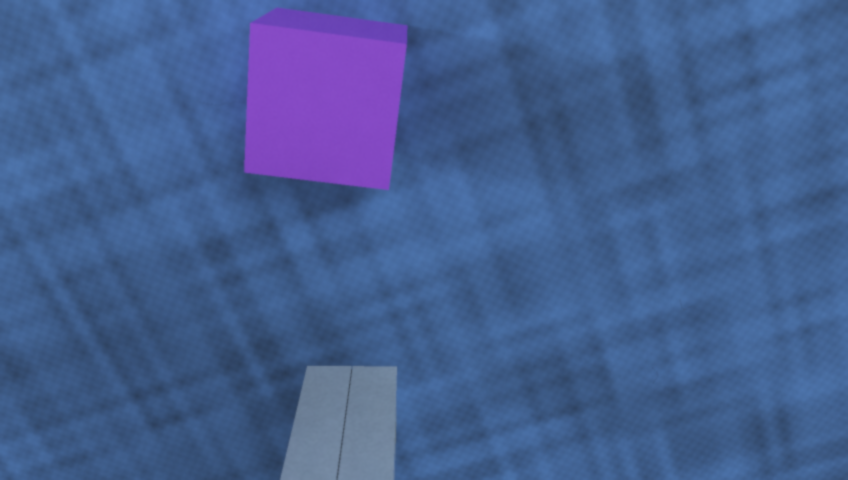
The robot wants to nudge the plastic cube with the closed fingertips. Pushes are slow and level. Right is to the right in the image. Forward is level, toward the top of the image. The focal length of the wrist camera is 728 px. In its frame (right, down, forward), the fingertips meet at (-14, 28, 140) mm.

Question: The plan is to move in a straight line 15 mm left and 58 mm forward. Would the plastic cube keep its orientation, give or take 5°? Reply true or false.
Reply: false
